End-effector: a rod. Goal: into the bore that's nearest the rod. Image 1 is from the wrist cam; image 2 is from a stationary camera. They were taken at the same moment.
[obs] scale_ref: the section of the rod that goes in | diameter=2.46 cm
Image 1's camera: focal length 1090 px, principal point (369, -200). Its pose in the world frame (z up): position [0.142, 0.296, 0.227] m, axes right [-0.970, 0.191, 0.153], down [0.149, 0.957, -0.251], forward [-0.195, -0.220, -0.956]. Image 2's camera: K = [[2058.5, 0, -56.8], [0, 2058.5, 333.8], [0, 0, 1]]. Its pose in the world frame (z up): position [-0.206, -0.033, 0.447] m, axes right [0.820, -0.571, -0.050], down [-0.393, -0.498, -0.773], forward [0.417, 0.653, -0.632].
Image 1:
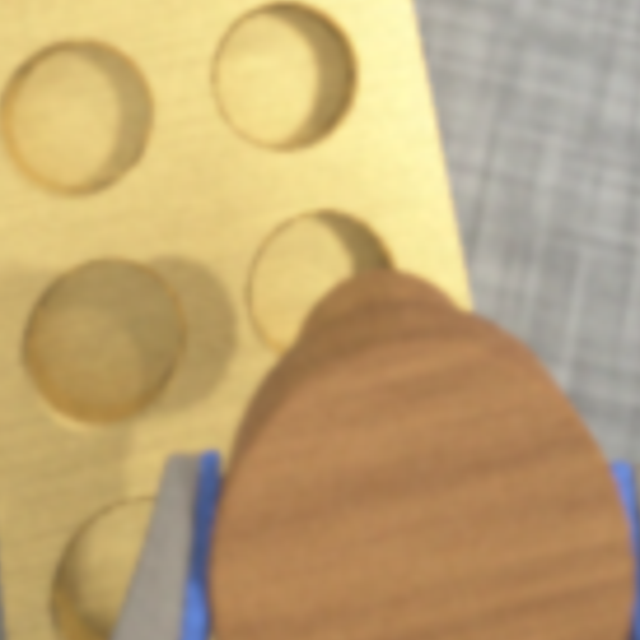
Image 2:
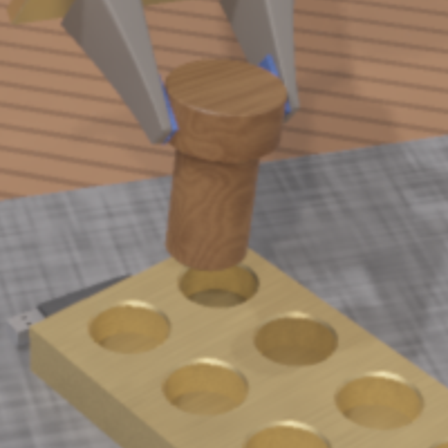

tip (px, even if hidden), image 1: (384, 365)
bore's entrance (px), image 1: (323, 291)
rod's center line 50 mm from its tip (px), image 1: (417, 540)
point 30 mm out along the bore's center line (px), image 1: (346, 327)
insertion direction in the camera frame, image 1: [-0.15, 0.25, 0.96]
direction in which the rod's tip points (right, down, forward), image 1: [-0.04, 0.21, 0.98]
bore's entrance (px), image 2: (205, 386)
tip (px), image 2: (205, 253)
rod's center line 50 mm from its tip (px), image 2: (223, 104)
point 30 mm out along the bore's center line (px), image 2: (208, 312)
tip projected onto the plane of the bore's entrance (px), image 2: (200, 388)
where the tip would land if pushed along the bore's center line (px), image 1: (334, 290)
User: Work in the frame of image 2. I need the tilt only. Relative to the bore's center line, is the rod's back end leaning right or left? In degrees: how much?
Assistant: right, 4 degrees
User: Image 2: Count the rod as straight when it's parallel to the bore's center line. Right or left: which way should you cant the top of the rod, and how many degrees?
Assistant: Left, 4 degrees
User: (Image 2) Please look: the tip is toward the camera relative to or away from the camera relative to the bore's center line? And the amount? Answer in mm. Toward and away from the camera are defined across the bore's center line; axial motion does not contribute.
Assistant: toward, 0.9 mm
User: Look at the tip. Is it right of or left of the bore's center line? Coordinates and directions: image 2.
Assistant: left
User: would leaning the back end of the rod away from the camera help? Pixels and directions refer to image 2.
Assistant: no
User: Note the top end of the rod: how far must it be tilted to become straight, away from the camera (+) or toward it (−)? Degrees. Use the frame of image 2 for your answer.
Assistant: -6°
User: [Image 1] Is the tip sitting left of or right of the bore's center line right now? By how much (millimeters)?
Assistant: right, 1.8 mm
